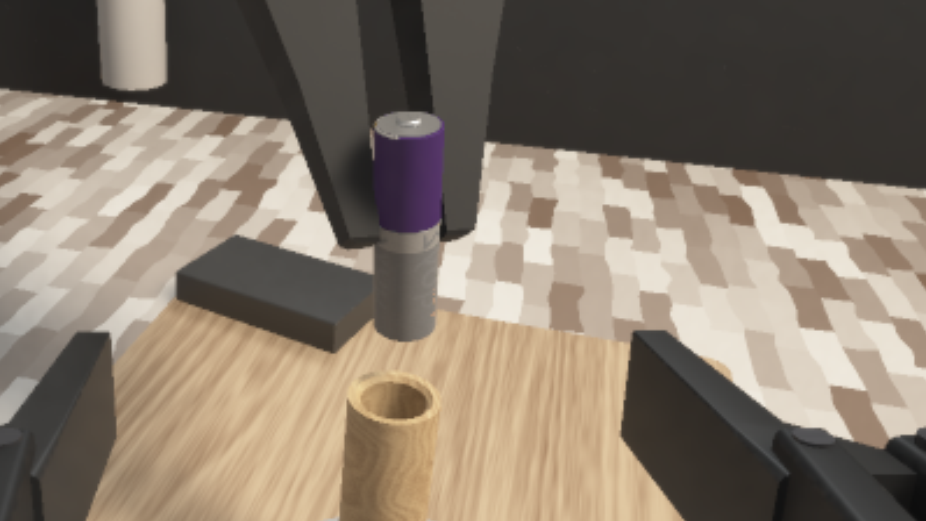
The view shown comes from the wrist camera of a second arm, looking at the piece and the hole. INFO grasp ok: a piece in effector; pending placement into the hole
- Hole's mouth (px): x=394, y=396
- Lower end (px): x=404, y=324
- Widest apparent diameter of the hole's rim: 67 px
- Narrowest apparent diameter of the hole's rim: 38 px
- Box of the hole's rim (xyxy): [361, 377, 427, 416]
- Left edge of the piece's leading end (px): x=373, y=323
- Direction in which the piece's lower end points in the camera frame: [0.06, 0.85, 0.53]
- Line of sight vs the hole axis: 55.3°
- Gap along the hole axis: 14.1 mm
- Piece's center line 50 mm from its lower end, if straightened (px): x=425, y=116
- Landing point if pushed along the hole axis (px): x=399, y=375
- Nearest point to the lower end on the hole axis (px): x=399, y=344
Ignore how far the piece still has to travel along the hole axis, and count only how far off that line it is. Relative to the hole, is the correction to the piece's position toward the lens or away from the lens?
Toward the lens
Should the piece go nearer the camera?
Yes
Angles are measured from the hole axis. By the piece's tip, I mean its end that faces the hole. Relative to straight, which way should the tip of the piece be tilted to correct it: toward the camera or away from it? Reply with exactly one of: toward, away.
toward
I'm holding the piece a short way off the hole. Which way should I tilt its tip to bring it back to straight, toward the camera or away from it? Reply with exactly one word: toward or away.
toward
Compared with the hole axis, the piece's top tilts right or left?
Left
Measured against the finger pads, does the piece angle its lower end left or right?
Right
